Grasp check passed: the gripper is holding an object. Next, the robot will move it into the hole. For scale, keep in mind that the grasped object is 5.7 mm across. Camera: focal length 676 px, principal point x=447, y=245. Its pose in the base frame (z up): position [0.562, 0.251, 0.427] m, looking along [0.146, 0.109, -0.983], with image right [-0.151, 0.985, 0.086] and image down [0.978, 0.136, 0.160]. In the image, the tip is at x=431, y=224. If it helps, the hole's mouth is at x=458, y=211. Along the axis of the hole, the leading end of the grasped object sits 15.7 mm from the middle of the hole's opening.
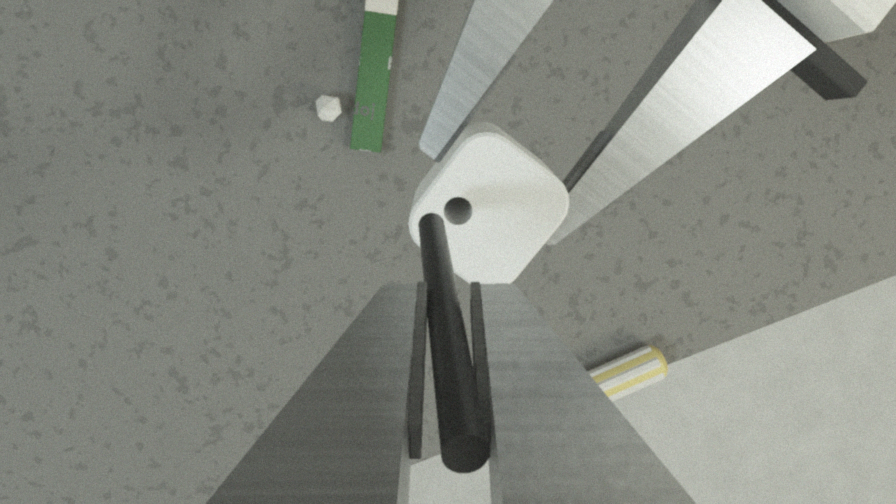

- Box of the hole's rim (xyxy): [443, 196, 472, 225]
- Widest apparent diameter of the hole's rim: 29 px
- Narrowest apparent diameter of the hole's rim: 28 px
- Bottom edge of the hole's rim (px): x=458, y=225
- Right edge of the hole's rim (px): x=472, y=211
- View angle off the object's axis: 21°
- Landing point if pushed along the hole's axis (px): x=432, y=209
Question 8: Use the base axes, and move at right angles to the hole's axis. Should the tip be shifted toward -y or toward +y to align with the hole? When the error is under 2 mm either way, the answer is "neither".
+y
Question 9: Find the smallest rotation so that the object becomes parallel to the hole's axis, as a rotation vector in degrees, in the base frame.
[5, -7, -1]
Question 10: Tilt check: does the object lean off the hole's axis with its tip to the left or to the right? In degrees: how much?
Left, 4°
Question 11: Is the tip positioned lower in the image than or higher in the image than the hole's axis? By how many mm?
0 mm
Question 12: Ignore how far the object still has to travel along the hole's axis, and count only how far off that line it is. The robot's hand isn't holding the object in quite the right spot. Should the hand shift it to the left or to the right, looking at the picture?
It should shift it to the right.
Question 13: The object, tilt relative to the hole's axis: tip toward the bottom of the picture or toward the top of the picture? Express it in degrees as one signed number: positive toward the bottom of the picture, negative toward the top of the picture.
-7
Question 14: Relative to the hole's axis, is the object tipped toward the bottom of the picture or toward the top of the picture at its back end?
Down
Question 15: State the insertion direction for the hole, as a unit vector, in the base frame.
[-0.12, 0.07, -0.99]
